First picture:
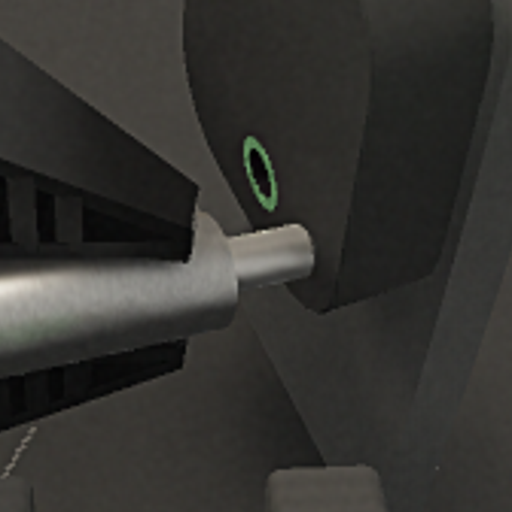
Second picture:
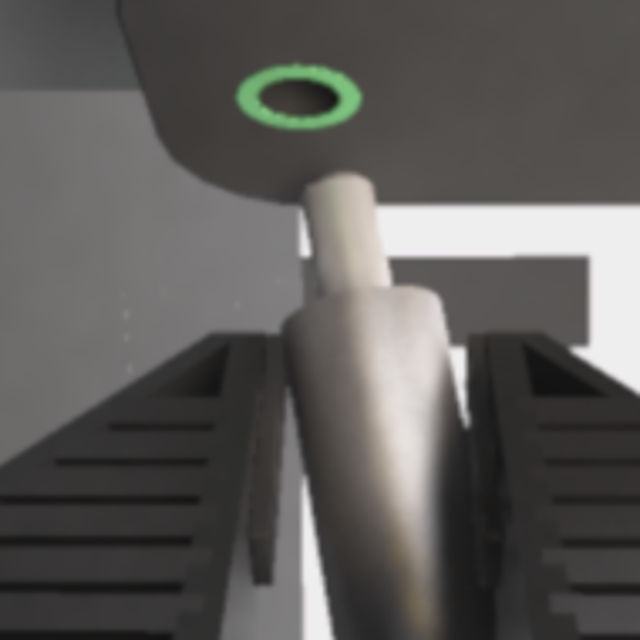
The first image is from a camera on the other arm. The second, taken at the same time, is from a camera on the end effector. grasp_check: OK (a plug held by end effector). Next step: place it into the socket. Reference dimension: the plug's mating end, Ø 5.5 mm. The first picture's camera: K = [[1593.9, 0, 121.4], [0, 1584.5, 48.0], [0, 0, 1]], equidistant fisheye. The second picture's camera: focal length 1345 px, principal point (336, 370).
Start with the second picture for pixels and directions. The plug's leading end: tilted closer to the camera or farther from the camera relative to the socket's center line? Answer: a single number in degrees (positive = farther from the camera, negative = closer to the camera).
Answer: 0
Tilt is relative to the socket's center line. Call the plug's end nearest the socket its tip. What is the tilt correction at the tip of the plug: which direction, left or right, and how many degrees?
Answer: Right, 10°
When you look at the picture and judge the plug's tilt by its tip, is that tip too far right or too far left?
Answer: The tip is too far left.
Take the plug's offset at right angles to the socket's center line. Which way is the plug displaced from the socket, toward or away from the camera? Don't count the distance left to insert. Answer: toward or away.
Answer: away
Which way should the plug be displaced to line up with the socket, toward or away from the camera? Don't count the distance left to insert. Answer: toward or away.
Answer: toward
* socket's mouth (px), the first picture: (260, 173)
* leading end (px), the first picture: (306, 249)
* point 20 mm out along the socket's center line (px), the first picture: (83, 227)
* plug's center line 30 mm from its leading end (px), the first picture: (28, 308)
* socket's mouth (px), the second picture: (299, 98)
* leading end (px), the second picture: (334, 183)
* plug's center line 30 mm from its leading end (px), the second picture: (408, 573)
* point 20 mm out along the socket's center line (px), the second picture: (294, 382)
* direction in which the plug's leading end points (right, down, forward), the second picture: [-0.17, -0.94, 0.31]
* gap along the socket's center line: 0.0005 m
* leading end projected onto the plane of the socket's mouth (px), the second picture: (334, 178)
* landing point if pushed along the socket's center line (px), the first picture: (311, 247)
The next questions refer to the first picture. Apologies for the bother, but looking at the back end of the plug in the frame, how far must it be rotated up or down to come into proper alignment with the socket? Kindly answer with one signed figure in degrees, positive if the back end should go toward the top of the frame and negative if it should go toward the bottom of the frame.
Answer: -6°
